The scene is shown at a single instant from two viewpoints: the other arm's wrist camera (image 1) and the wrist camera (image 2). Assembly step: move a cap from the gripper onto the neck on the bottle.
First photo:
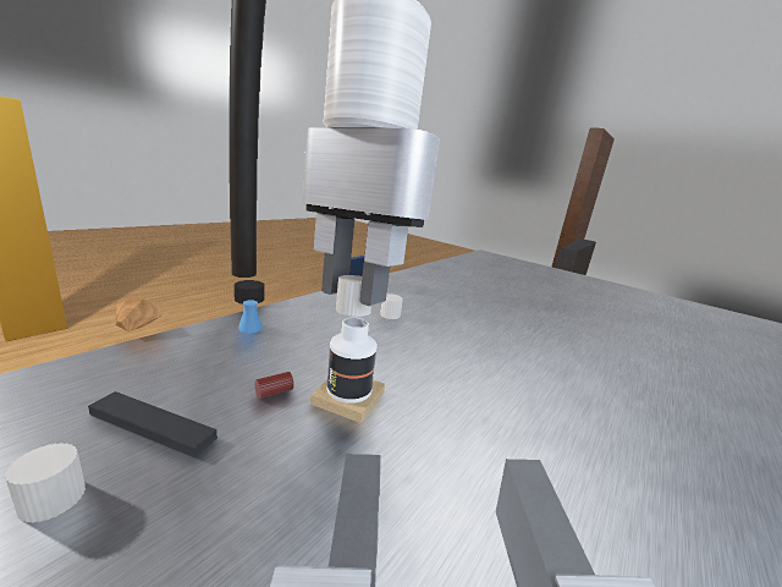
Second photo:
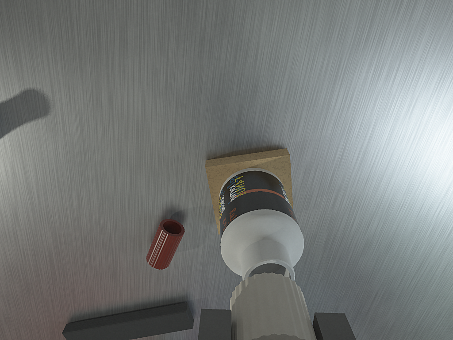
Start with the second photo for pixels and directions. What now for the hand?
Tilt the cap's back end 6° to the far side, pivoting on its leading end. Shift the cap 3 mm right and 1 mm to the near side. Then slide it straight on.
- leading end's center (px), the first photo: [353, 310]
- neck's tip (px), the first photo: [355, 322]
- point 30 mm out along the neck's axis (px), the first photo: [358, 289]
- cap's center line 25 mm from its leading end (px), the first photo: [356, 281]
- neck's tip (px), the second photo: [269, 279]
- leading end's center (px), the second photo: [266, 302]
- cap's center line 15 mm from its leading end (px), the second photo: [271, 334]
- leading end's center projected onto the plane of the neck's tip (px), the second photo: [263, 282]
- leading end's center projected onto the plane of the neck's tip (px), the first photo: [352, 322]
